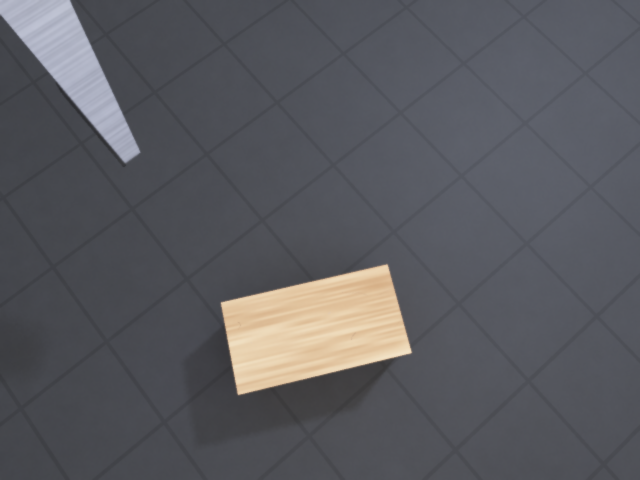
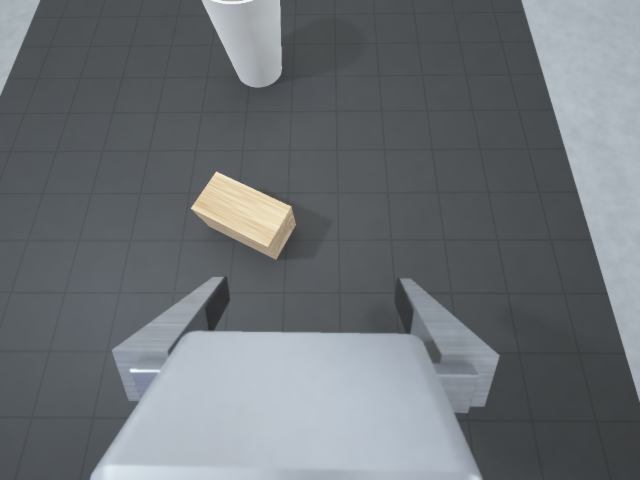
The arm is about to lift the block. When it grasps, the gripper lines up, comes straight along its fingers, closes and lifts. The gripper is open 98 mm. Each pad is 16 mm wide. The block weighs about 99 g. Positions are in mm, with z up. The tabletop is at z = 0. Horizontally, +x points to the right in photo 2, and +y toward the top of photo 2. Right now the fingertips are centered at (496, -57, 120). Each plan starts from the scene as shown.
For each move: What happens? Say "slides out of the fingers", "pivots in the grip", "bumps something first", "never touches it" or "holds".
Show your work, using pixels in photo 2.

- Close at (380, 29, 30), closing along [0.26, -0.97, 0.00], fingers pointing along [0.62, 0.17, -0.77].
Open fingertips: (190, 171) and (203, 261)
Their height above the table: 30 mm
Way in: clear.
The fingers overlap it by 7 mm from their tips.
They meet a corner or a slope.
That's too steep for friction to hold.
Answer: slides out of the fingers

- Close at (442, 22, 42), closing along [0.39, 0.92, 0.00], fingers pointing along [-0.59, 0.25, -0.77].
Open fingertips: (231, 263) and (279, 172)
Their height above the table: 42 mm
Way in: clear.
The fingers overlap it by 13 mm from their tips.
Width at the pads: 43 mm
Once gripped, the pads press on it head-on.
Weight: about 99 g
Center of mass: (247, 217)
The pads can hold that.
Answer: holds

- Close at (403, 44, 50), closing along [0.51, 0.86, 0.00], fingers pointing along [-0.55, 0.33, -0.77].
Open fingertips: (181, 234) and (245, 151)
Their height above the table: 50 mm
Way in: clear.
The fingers overlap it by 3 mm from their tips.
Width at the pads: 42 mm
Once gripped, the pads press on it head-on.
Weight: about 99 g
Center of mass: (247, 217)
The pads can hold that.
Answer: holds

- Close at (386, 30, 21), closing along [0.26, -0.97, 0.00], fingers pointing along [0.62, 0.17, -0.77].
Open fingertips: (200, 175) and (213, 263)
Their height above the table: 21 mm
Way in: clear.
The fingers overlap it by 17 mm from their tips.
They meet a corner or a slope.
That's too steep for friction to hold.
Answer: slides out of the fingers

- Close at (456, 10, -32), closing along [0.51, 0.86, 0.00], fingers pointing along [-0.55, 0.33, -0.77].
Open fingertips: (258, 286) and (304, 216)
Their height above the table: -32 mm
Way in: a finger hits the table at (282, 301).
Answer: bumps something first

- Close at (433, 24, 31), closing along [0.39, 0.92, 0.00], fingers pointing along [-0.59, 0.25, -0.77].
Open fingertips: (226, 264) and (272, 176)
Their height above the table: 31 mm
Way in: clear.
The fingers overlap it by 28 mm from their tips.
Width at the pads: 44 mm
Once gripped, the pads press on it head-on.
Weight: about 99 g
Center of mass: (247, 217)
The pads can hold that.
Answer: holds
